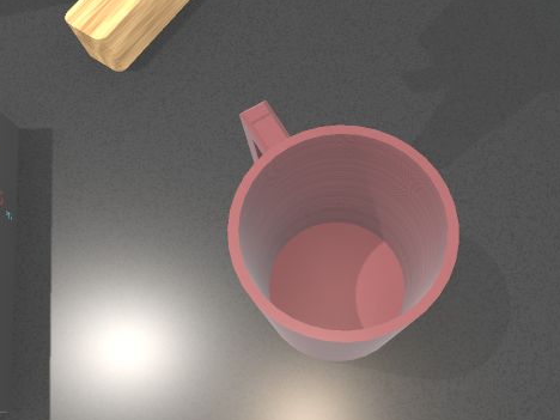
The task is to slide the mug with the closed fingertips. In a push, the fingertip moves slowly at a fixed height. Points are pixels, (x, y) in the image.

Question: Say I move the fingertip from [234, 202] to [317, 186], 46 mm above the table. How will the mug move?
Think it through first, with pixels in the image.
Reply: In the image, it goes mostly right.
The center of mass is at [331, 256]. Projected to the push's height, it's at [331, 248].
The push's line passes above the center of mass.
Pushing right, above the center of mass, turns it clockwise.
Answer: It slides, and turns clockwise by about 30° (seen from above).
